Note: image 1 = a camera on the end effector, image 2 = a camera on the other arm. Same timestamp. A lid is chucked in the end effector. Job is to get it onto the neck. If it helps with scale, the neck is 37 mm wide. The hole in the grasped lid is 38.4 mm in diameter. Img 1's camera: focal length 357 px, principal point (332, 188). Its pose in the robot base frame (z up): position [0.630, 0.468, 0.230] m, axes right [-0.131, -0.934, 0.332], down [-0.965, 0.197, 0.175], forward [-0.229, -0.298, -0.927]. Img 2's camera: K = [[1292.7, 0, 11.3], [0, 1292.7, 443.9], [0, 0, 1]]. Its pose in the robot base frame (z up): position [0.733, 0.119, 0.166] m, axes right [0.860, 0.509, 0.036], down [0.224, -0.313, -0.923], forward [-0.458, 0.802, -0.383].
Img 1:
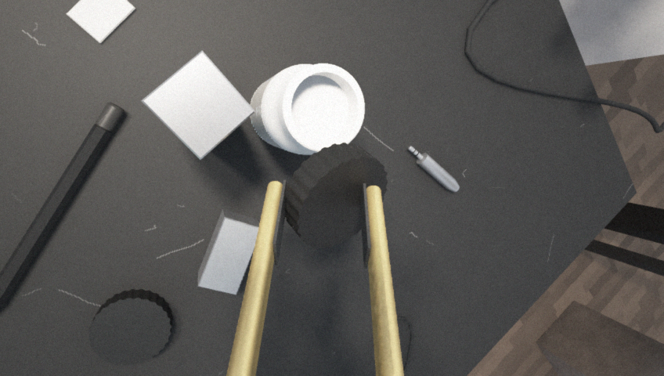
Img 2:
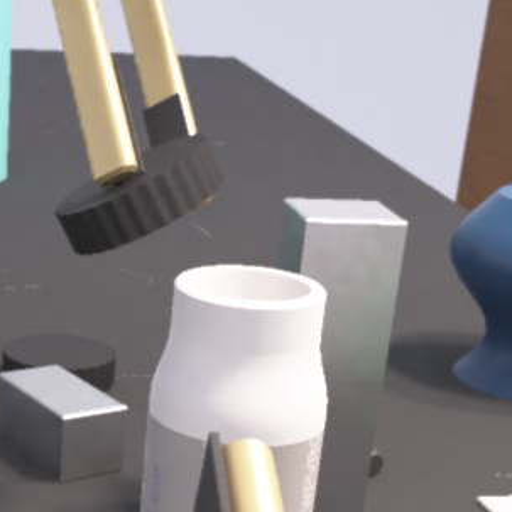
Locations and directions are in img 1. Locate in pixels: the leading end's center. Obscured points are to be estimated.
(328, 189)
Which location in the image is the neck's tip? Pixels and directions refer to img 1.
(325, 108)
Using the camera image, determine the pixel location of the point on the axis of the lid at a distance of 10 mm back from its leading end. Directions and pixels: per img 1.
(342, 203)
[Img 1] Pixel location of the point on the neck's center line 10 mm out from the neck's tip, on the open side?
(333, 108)
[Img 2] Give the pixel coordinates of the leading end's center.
(148, 214)
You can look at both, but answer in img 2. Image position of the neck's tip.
(250, 284)
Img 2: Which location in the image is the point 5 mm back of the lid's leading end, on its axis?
(140, 196)
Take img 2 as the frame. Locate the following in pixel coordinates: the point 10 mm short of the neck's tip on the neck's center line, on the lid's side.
(254, 245)
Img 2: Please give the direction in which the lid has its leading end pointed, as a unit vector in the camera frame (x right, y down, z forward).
[0.46, 0.83, 0.31]
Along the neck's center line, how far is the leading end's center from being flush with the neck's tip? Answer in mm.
11.8 mm
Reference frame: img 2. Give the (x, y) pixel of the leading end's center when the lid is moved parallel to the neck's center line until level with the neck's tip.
(145, 258)
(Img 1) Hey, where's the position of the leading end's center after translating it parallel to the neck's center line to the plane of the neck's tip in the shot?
(320, 184)
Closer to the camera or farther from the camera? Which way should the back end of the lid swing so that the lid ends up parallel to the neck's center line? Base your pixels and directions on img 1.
Closer
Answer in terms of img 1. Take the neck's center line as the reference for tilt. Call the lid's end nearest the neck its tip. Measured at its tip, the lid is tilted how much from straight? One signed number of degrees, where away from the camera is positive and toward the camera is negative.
-23°
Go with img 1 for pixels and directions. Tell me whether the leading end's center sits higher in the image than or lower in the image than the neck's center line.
Lower
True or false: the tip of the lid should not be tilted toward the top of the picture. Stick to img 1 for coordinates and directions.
True
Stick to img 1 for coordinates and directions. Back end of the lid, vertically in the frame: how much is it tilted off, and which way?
19°, down
